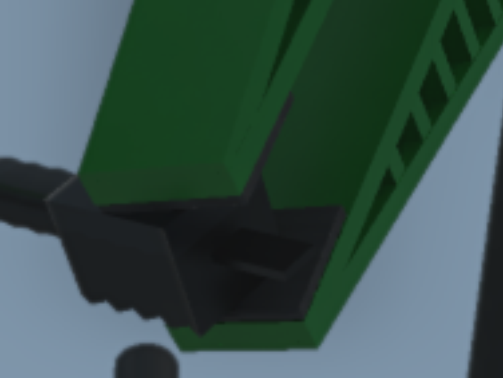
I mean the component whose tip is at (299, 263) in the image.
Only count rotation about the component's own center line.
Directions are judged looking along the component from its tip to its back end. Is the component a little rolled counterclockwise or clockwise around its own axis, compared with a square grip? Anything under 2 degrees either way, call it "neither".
Clockwise
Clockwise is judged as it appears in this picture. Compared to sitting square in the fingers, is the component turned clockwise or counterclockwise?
Clockwise
